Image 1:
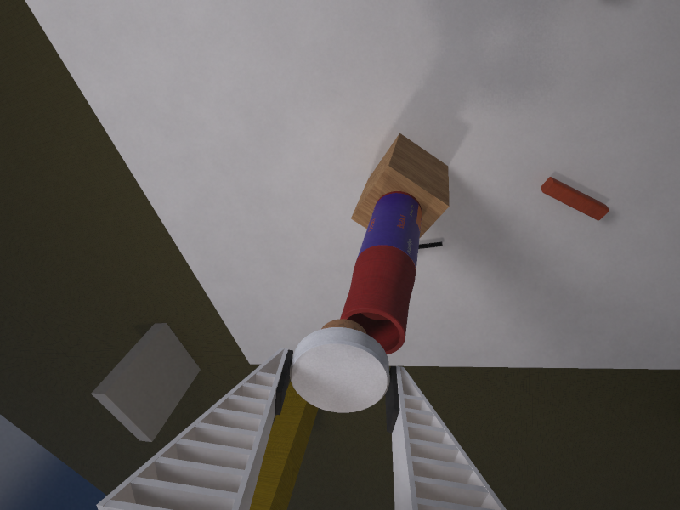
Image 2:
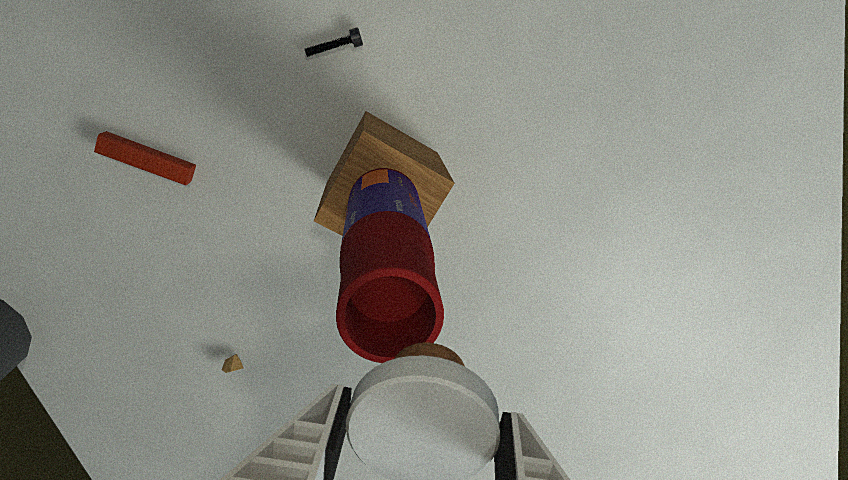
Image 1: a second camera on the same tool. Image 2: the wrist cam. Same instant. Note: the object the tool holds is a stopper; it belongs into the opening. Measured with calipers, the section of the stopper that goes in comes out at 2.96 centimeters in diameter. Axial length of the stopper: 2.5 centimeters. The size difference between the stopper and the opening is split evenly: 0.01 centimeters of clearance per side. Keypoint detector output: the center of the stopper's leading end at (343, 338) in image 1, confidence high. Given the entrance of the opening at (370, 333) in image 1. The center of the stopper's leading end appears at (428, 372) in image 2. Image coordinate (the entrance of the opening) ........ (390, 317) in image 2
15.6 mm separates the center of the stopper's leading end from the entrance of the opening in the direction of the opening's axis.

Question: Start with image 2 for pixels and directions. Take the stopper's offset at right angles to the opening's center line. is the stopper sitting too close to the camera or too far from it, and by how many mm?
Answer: too far from the camera, 12 mm
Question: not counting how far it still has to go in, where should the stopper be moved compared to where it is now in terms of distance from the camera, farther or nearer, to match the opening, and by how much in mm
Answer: nearer, 12 mm
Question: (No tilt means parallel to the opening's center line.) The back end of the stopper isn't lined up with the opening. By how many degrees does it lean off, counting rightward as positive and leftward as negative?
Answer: -10°
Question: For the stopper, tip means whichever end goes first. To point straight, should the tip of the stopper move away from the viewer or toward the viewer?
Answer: away
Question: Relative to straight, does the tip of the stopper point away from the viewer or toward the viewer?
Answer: toward
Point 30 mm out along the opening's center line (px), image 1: (360, 382)
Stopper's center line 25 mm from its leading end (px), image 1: (339, 379)
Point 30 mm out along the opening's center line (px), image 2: (393, 370)
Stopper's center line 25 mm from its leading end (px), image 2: (421, 436)
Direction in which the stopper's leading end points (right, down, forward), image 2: [0.08, -0.47, 0.88]
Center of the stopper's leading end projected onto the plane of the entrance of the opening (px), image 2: (424, 345)
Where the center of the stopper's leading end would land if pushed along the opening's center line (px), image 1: (350, 315)
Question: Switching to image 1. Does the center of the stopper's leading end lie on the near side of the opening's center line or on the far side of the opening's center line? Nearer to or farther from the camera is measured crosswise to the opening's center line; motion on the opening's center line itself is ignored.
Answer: Near side
